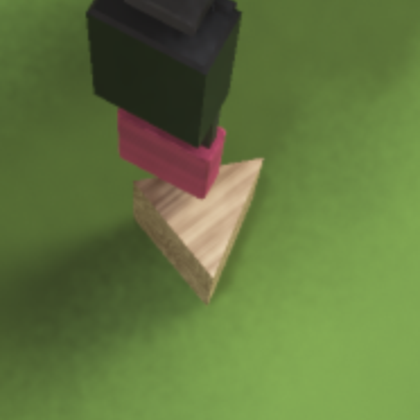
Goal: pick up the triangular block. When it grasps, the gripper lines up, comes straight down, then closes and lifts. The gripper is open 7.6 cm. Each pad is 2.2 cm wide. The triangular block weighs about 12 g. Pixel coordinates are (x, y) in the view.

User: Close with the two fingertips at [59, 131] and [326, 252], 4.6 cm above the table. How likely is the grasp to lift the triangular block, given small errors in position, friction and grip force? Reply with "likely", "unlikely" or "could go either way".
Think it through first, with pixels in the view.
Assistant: Way in: clear.
Between the pads: nothing. They close 0.6 cm short of it.
Answer: unlikely
